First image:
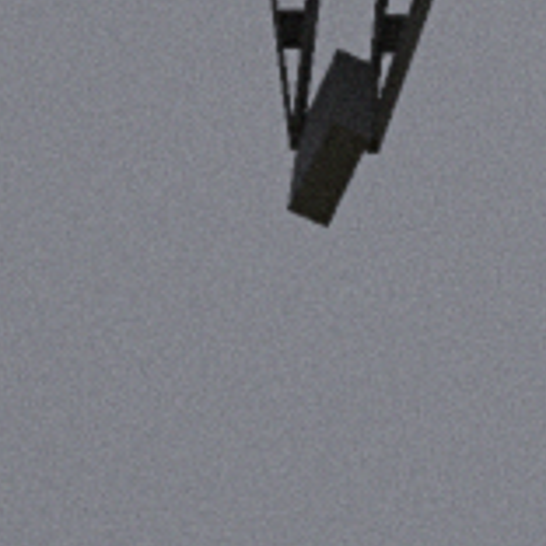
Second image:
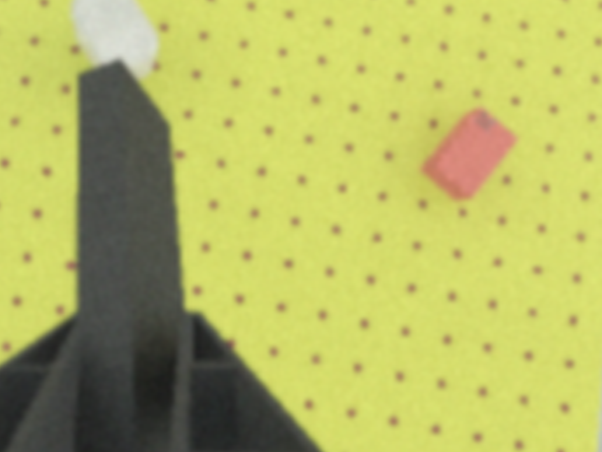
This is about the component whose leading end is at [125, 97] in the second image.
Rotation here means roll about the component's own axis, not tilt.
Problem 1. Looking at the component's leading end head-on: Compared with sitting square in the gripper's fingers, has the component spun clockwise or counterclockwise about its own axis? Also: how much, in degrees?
23° clockwise
